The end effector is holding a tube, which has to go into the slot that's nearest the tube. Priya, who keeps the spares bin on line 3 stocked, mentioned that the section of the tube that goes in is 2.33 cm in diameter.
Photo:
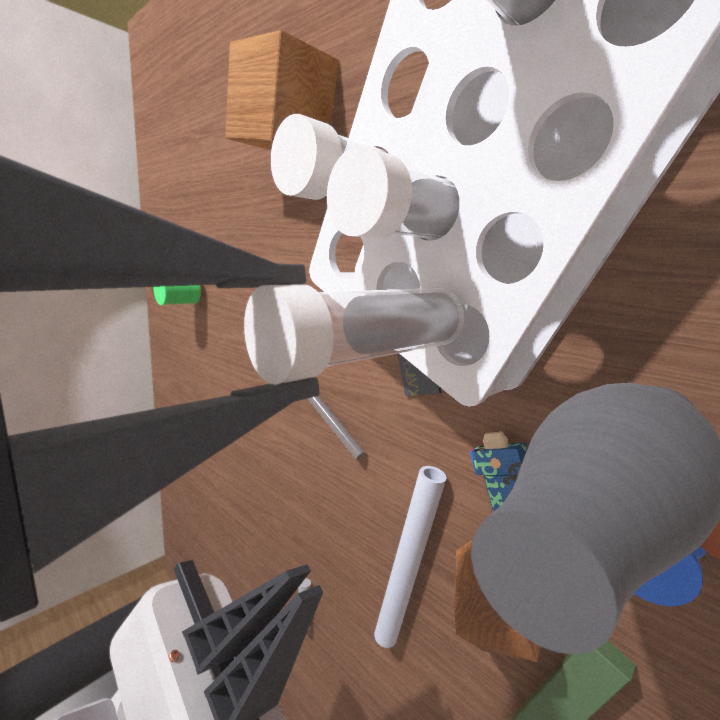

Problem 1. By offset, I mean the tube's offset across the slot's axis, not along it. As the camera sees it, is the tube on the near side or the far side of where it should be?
the far side
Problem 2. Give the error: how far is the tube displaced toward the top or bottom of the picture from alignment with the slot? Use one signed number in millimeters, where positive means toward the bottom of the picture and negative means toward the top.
-9 mm
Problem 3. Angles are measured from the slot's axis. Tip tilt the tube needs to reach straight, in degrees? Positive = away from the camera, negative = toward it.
+4°
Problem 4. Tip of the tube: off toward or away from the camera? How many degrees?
Toward, 4°
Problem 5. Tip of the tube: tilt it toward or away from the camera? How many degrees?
Away, 4°
